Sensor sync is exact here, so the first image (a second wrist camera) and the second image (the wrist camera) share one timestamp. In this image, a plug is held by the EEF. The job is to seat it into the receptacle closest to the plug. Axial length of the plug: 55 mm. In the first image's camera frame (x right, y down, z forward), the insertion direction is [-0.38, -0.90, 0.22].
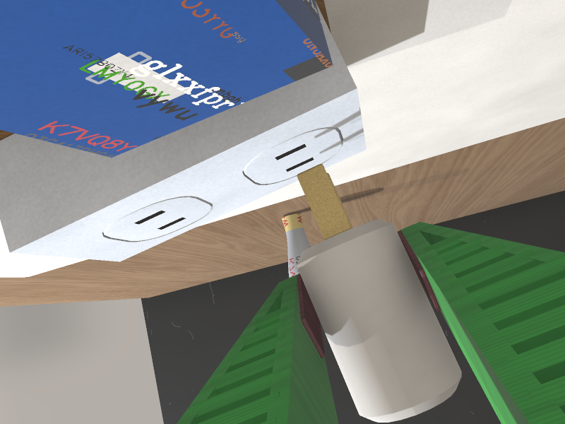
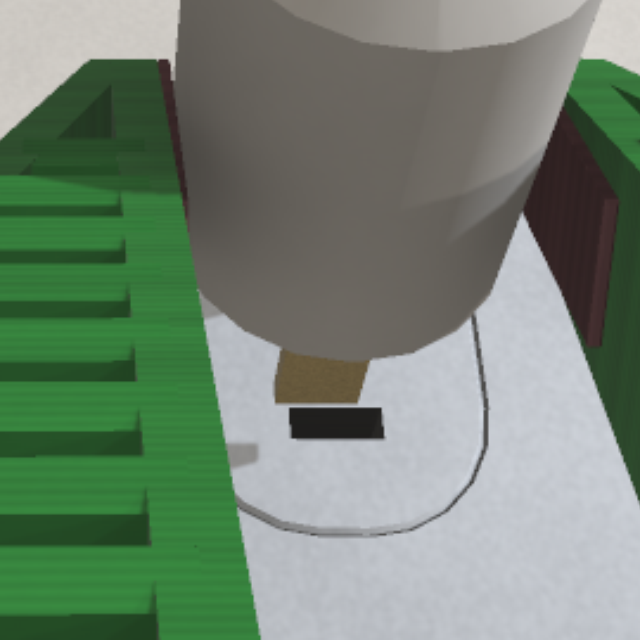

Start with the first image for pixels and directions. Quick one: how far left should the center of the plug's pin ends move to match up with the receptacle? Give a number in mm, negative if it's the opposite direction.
2.4

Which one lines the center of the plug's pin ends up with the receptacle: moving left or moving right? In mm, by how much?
2.4 mm left

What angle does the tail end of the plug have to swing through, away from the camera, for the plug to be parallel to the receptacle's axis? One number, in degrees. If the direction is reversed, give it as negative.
-3

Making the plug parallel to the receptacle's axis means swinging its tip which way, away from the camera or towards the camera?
away
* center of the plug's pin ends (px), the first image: [313, 173]
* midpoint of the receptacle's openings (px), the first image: [295, 158]
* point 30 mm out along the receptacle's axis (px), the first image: [346, 275]
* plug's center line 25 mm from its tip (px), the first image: [356, 272]
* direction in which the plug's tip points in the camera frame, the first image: [-0.38, -0.91, 0.17]
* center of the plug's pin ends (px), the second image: [307, 321]
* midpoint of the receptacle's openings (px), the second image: [329, 347]
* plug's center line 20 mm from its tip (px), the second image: [337, 184]
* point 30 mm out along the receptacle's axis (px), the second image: [382, 160]
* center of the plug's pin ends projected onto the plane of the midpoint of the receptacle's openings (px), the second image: [300, 348]
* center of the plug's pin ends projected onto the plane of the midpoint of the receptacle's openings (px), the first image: [304, 154]

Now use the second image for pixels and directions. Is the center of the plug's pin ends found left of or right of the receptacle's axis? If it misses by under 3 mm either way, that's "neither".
neither

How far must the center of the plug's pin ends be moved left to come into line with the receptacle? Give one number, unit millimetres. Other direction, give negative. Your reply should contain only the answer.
-2.3
